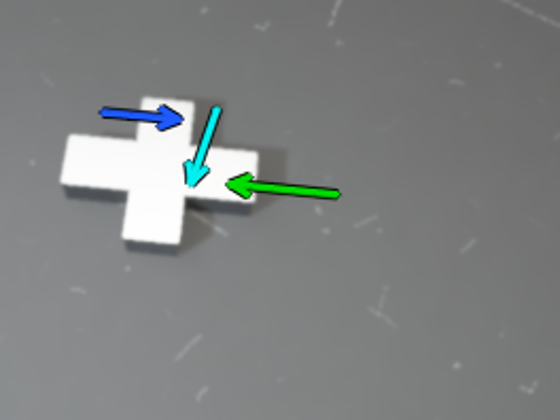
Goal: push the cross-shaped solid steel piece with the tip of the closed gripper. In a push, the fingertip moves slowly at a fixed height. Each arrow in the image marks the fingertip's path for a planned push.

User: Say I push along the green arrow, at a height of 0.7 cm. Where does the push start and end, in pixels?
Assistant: From (336, 194) to (231, 184)

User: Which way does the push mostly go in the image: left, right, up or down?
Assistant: left

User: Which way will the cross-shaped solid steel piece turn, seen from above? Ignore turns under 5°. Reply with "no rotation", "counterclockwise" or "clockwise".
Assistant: no rotation
